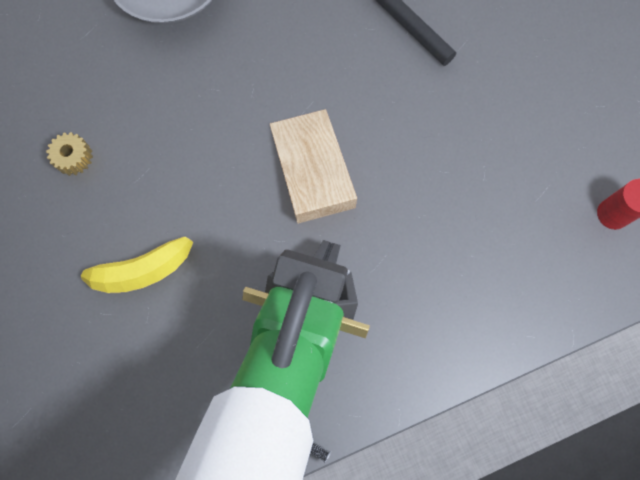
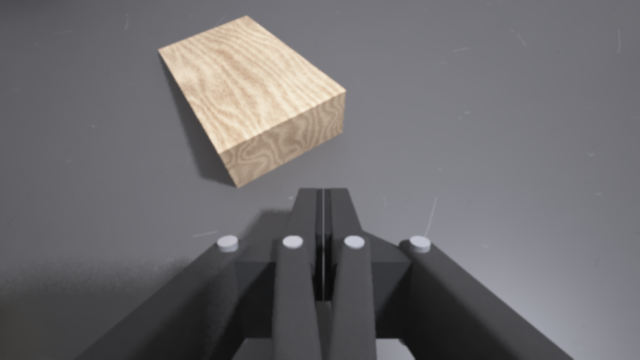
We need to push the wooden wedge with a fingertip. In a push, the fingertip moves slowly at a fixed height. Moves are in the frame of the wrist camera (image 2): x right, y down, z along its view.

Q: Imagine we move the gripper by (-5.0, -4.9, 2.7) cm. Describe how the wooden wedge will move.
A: It slides, and turns clockwise by about 30° (seen from above).

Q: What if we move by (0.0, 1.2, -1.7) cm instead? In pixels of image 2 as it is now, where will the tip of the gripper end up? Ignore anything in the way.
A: (324, 262)
